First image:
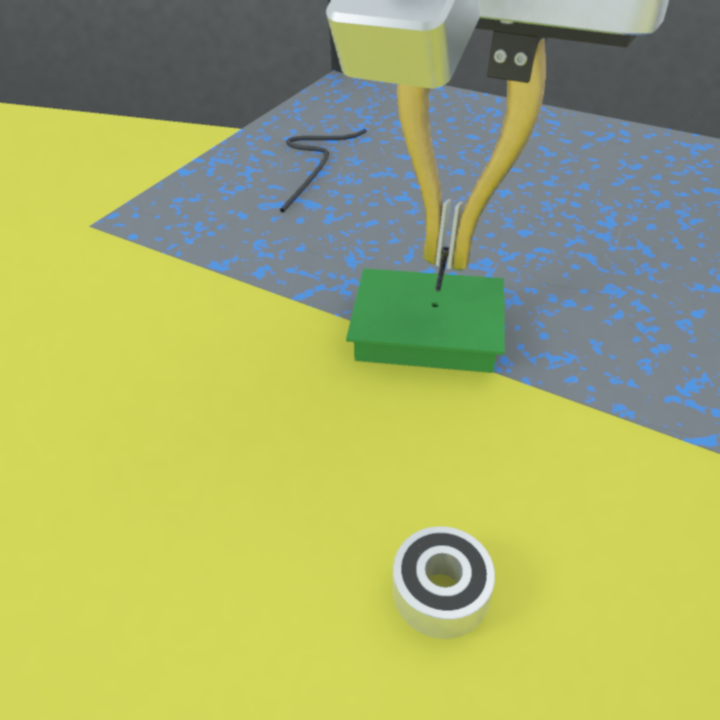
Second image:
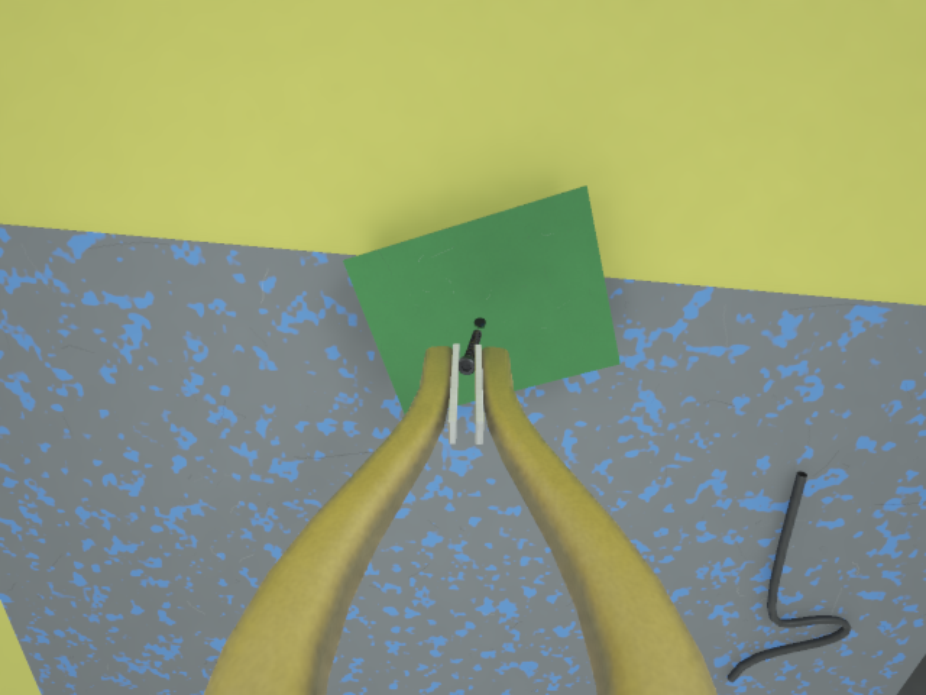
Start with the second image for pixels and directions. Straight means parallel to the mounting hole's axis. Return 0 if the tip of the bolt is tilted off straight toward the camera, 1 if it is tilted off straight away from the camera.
1
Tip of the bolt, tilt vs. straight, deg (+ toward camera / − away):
-2°
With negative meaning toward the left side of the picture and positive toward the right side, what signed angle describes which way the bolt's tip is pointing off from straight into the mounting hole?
+7°
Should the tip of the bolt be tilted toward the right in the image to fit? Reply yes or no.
no
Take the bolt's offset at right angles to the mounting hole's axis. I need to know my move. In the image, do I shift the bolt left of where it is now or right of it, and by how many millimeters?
Right of it, 1.0 mm
